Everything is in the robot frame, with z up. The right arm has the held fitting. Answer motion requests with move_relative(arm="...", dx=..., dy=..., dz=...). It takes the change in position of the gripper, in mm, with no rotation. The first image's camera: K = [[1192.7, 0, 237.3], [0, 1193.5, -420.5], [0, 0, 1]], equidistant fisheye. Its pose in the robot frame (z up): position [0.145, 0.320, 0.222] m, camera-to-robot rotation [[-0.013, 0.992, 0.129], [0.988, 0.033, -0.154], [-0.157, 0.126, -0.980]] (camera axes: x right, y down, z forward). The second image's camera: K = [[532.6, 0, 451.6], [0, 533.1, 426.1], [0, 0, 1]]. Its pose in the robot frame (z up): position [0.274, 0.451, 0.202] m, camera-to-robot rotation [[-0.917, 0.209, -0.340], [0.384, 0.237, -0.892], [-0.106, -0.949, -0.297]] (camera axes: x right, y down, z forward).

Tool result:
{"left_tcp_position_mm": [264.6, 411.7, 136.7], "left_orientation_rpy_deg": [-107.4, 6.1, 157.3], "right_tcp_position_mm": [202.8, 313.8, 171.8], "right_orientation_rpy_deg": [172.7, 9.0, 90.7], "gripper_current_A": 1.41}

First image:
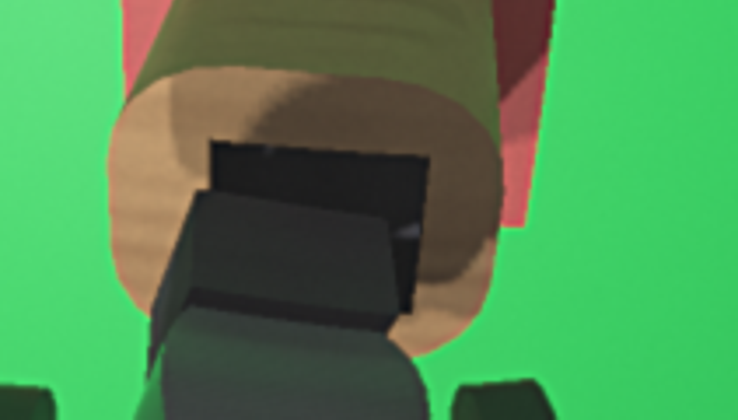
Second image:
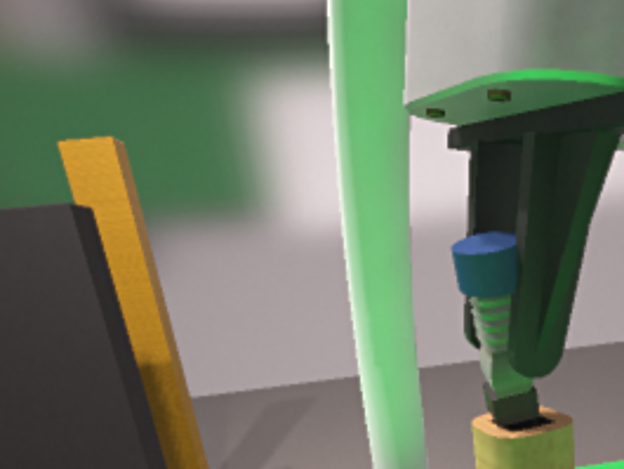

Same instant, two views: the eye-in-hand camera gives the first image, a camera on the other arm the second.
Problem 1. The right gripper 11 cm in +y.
move_relative(arm="right", dx=0.0, dy=110.0, dz=0.0)
